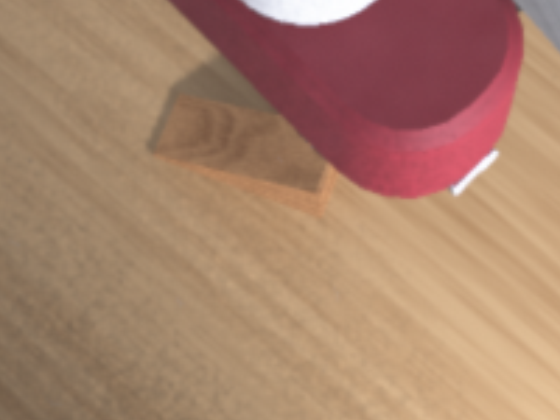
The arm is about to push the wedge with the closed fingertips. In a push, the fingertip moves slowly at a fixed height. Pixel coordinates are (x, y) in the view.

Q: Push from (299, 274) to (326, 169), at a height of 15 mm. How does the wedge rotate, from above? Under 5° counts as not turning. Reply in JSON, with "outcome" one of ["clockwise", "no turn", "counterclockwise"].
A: {"outcome": "counterclockwise"}
